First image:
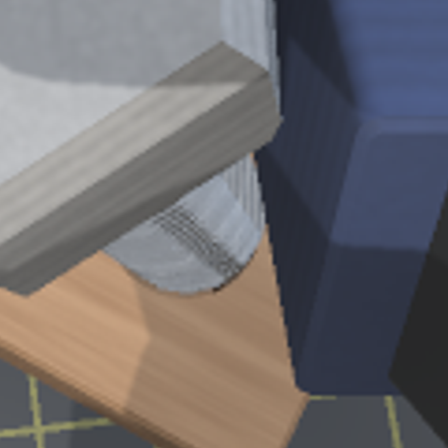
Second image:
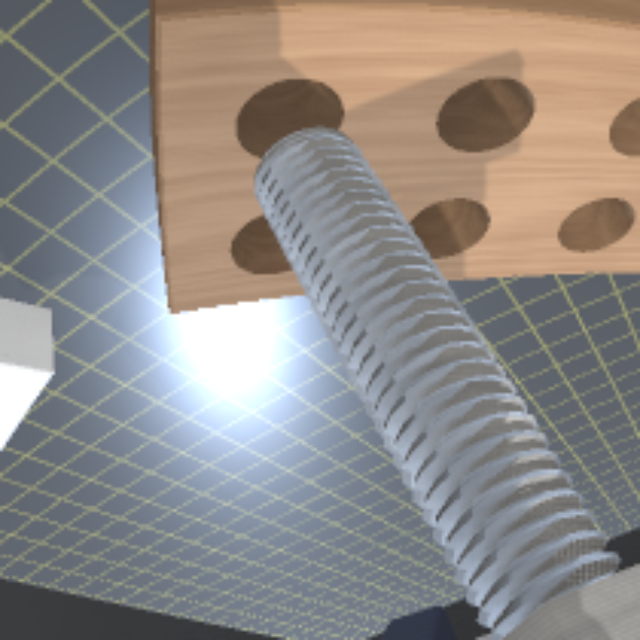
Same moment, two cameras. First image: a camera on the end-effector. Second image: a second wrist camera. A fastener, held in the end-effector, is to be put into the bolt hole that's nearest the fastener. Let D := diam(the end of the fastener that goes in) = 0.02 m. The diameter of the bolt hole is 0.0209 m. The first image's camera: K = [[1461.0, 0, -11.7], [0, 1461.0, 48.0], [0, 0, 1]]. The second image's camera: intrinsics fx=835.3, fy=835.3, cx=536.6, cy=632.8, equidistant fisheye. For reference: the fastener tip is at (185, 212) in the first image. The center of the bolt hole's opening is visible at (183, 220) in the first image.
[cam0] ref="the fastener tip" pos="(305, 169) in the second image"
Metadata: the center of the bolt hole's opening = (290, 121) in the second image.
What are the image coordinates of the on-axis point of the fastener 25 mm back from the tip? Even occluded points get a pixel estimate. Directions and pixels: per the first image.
(160, 180)

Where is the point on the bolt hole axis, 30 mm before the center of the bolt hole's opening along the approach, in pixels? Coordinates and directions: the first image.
(202, 182)

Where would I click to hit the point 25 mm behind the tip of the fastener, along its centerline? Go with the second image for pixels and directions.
(355, 255)

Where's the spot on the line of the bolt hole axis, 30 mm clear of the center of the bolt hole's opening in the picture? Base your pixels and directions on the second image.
(316, 226)

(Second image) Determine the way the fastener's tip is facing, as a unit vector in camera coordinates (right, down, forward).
[-0.47, -0.85, 0.23]

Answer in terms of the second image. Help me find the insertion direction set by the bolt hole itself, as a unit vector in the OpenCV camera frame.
[-0.31, -0.93, 0.21]

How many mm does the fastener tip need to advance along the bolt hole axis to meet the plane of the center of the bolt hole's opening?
16.8 mm

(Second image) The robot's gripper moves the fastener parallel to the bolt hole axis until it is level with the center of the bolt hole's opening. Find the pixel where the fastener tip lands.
(291, 114)

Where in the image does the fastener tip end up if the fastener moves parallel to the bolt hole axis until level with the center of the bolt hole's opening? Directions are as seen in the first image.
(176, 231)

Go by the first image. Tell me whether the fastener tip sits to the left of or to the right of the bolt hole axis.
Left

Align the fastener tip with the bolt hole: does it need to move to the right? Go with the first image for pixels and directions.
Yes

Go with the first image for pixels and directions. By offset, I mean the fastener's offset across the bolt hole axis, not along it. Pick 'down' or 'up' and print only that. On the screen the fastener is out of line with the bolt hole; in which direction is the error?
down

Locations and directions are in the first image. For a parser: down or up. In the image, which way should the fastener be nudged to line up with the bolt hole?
up

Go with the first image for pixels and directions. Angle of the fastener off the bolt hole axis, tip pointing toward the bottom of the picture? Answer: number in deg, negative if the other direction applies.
0

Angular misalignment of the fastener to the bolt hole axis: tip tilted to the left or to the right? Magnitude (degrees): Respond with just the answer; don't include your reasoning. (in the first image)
11 degrees right

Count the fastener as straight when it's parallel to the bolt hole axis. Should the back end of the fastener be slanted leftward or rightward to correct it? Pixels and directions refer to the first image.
It should be slanted rightward.

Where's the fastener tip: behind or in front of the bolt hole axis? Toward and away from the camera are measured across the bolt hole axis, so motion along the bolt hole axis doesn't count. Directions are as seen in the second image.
In front

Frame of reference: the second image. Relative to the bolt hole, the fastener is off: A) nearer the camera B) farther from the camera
A

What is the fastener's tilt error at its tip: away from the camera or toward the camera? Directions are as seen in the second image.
The tip is off by 3° away from the camera.

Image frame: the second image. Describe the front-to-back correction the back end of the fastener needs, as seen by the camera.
Leaning away from the camera
